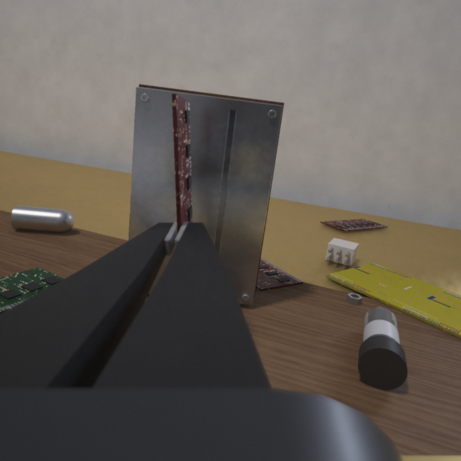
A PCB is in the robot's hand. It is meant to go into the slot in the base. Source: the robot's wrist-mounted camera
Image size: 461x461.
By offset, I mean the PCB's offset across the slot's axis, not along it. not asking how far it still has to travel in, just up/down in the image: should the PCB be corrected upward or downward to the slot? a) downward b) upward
a
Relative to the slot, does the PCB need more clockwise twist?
Yes.
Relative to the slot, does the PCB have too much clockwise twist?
No.
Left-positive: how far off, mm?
15 mm
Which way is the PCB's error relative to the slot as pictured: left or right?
Left
